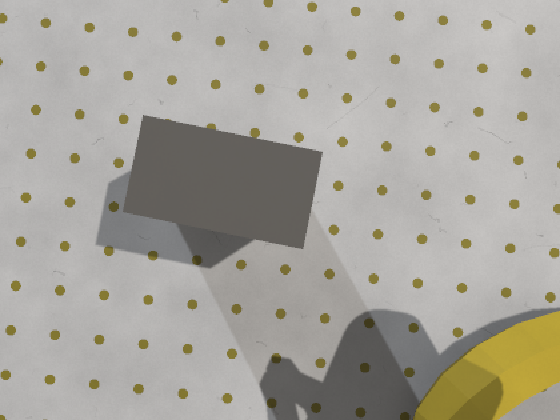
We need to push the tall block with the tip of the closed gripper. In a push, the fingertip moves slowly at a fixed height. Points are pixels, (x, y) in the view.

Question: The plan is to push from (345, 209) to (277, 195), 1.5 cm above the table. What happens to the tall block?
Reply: It slides along with almost no turn.
